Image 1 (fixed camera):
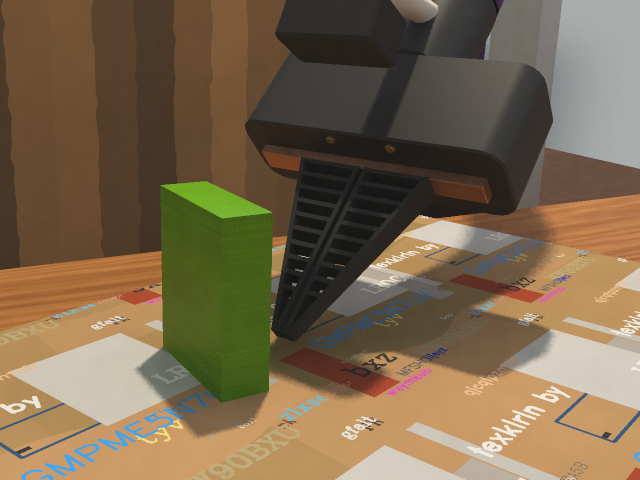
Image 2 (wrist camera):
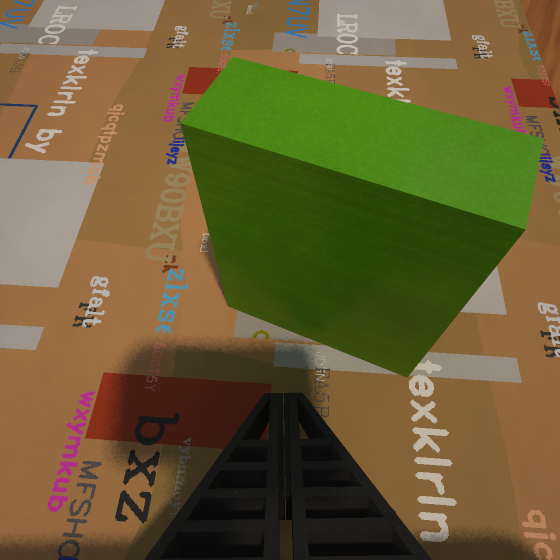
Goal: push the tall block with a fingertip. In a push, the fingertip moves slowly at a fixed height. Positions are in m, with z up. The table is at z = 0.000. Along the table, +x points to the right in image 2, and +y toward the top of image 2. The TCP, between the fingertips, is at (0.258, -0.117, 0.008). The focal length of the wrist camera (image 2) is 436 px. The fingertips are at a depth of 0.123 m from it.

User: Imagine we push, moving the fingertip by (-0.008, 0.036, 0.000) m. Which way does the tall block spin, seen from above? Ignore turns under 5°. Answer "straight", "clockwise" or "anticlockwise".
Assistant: clockwise
